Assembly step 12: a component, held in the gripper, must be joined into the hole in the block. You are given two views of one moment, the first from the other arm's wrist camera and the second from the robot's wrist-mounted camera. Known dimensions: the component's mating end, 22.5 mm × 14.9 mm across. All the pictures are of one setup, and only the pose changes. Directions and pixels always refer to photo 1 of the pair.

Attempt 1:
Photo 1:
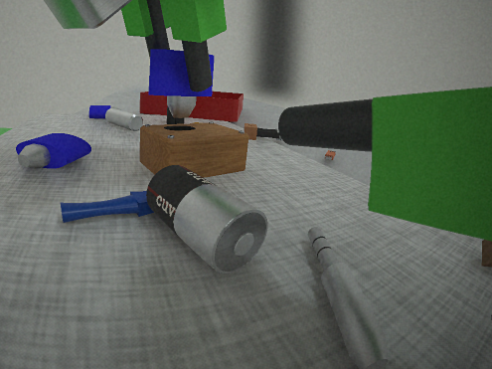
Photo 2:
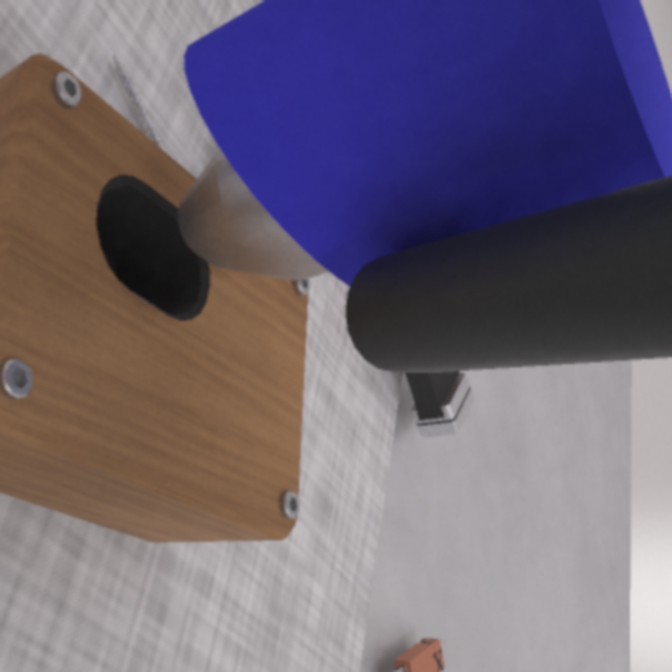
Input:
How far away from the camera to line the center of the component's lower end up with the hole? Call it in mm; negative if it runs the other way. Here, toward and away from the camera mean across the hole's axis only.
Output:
-0.1
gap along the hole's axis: 8.2 mm

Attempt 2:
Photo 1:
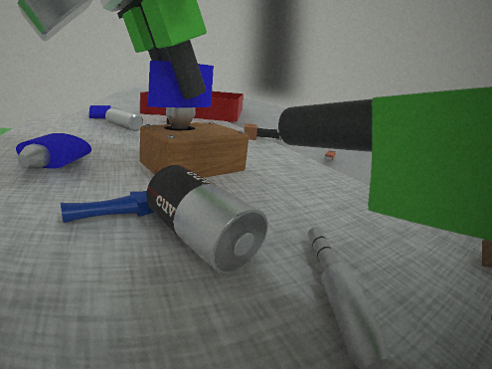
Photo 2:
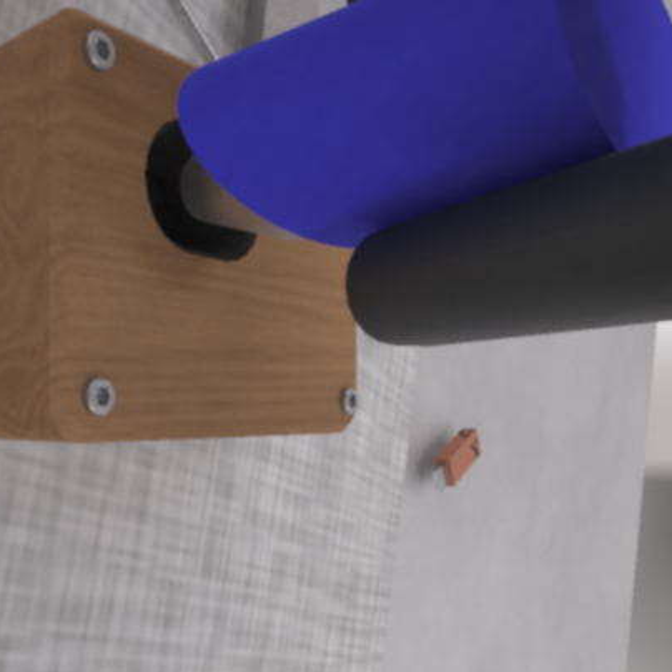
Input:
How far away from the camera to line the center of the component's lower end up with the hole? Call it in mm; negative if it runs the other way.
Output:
0.0
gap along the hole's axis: 0.2 mm

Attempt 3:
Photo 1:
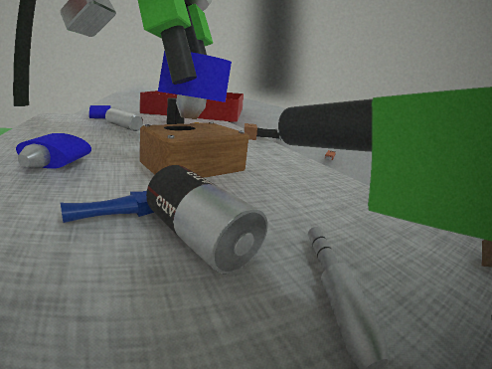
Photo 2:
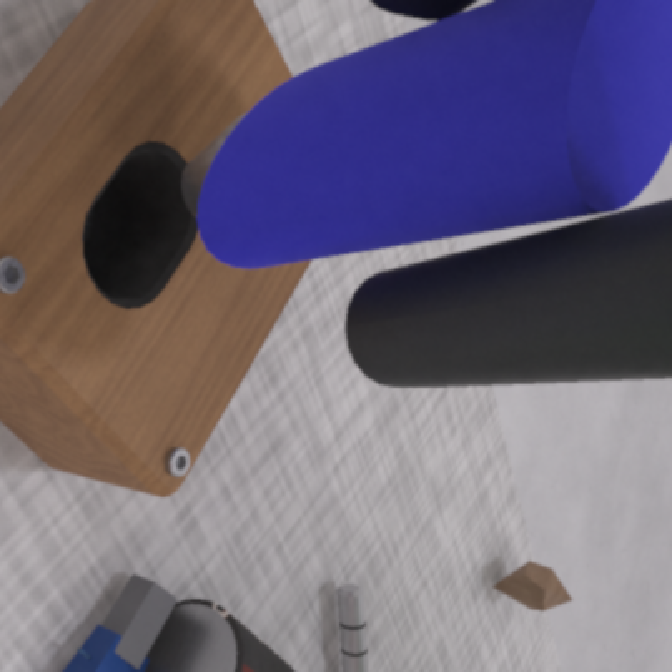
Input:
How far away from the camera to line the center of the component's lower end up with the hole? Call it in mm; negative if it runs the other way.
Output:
-3.3
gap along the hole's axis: 7.4 mm
